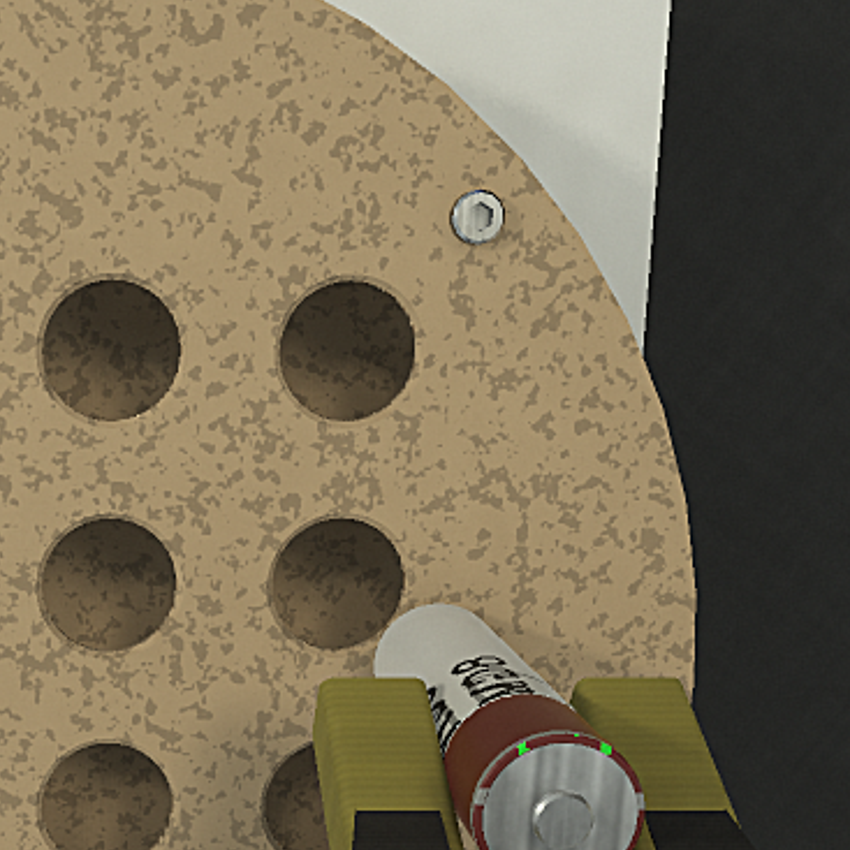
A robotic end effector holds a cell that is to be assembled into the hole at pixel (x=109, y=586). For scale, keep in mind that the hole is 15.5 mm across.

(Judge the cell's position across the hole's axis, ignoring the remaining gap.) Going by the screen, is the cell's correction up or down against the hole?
The correction is up on the screen.
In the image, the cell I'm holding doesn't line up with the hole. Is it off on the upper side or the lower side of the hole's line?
lower
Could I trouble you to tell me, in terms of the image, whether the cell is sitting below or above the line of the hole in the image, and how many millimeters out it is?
Below, 9 mm
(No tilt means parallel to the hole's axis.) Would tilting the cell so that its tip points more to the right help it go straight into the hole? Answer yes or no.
no
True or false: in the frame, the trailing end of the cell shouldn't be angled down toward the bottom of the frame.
True
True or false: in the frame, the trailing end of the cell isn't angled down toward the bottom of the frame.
False
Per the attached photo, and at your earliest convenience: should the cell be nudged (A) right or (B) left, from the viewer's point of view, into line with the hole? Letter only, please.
B
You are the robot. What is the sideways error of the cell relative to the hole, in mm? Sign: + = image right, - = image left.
+38 mm
